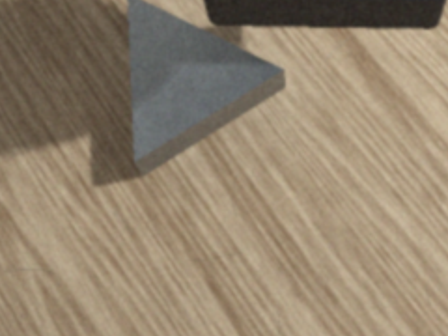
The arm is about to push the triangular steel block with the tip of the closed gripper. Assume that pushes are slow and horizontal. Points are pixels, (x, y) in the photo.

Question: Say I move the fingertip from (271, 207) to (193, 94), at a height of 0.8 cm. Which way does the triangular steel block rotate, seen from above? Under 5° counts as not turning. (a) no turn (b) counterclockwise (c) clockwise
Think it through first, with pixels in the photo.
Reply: In the photo, it goes mostly up.
The center of mass is at (184, 80).
The push's line passes through the center of mass.
Pushing up, through the center of mass, slides it with almost no turn.
Answer: a
